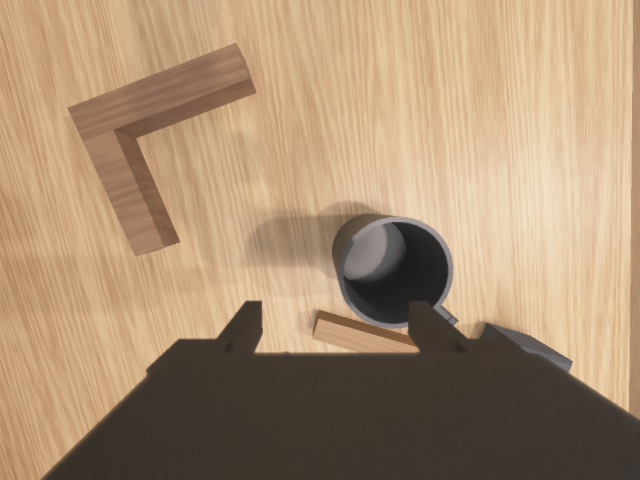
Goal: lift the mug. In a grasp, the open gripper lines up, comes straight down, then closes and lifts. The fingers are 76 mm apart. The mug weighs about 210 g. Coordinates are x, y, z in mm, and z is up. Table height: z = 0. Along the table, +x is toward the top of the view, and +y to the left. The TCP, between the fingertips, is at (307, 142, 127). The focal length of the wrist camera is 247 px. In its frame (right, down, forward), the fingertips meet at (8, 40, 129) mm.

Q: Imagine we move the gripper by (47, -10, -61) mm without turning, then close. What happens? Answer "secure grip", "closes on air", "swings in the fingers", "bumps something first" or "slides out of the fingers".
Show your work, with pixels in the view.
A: Open fingertips: (292, 220) and (394, 220)
Their height above the table: 66 mm
Way in: a finger hits the mug at (409, 217).
Answer: bumps something first

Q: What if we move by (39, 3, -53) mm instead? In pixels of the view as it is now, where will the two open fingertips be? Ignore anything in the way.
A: (273, 232) and (379, 232)

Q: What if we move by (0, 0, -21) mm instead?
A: (270, 301) and (395, 301)
